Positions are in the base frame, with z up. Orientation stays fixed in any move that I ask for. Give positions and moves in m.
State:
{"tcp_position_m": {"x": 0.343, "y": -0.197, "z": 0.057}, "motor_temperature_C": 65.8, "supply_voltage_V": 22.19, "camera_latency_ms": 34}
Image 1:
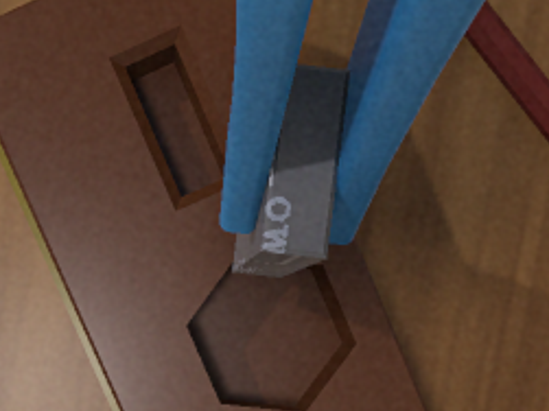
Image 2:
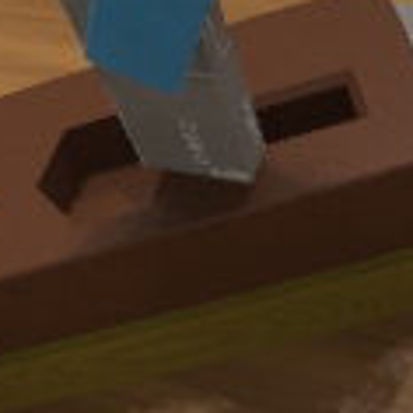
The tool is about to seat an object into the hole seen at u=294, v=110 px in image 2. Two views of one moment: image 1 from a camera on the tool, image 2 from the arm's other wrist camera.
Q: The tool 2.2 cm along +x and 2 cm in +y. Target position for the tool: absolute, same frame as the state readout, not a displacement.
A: {"x": 0.365, "y": -0.177, "z": 0.057}
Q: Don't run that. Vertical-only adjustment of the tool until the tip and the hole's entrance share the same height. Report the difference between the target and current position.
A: {"x": 0.000, "y": 0.000, "z": -0.002}
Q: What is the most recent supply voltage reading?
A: 22.19 V
